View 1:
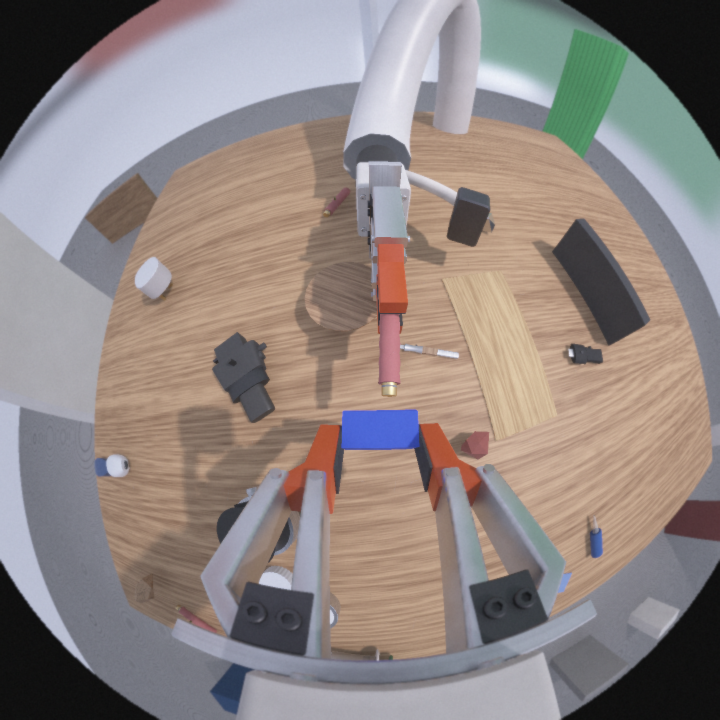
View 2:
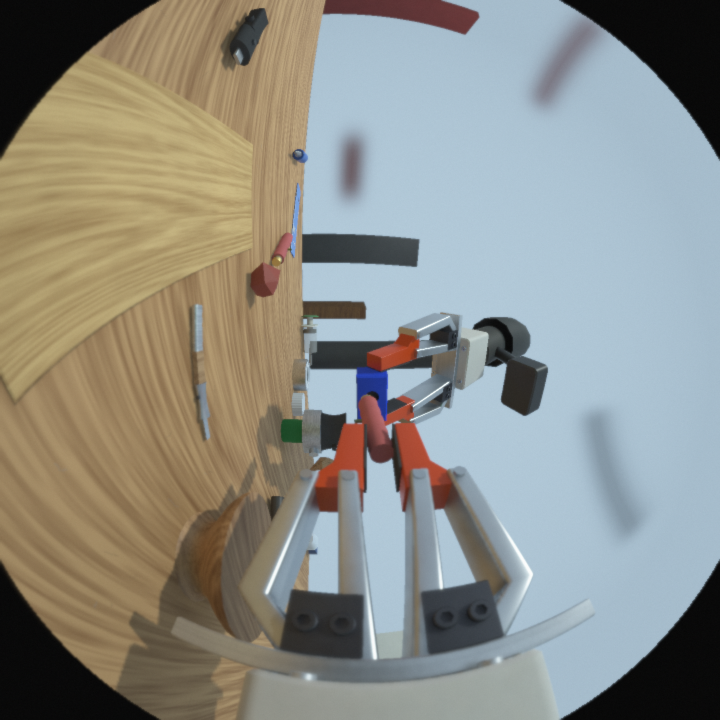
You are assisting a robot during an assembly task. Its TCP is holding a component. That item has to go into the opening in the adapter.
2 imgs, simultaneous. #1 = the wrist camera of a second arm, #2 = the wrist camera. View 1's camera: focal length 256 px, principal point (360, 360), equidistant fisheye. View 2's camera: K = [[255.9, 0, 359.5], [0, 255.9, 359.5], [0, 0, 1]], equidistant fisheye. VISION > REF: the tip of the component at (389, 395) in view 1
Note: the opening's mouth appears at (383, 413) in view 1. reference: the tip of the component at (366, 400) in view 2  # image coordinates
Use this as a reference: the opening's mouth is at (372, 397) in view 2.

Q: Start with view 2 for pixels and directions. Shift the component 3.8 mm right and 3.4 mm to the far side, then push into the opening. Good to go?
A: No. Swing the component's tail end 7° left and 2° to the far side, pivoting on its leading end. Then make that move, and push it straight in.

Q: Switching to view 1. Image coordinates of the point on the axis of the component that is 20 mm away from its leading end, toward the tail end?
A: (389, 359)

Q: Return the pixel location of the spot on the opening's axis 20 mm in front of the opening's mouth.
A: (382, 376)

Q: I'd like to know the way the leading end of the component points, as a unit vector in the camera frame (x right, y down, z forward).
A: [-0.04, 0.96, -0.27]

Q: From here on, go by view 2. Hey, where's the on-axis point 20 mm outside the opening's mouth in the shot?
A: (372, 412)

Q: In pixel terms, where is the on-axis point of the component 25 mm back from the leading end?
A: (372, 419)

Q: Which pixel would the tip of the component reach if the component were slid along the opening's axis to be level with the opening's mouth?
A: (366, 393)

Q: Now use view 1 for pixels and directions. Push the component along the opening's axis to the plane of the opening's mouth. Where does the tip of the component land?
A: (389, 415)

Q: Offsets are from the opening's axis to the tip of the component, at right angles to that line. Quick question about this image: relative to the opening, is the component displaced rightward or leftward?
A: It's displaced rightward.

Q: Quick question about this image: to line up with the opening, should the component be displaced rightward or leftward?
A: It should be displaced leftward.
